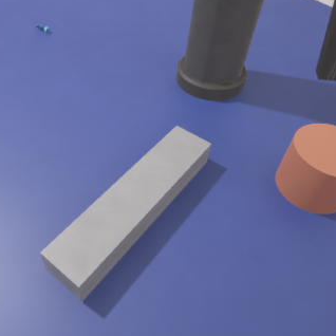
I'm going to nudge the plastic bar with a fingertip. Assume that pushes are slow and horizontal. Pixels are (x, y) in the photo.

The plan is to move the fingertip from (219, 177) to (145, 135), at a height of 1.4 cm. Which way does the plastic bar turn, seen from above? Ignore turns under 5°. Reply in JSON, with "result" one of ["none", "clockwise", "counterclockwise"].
{"result": "counterclockwise"}
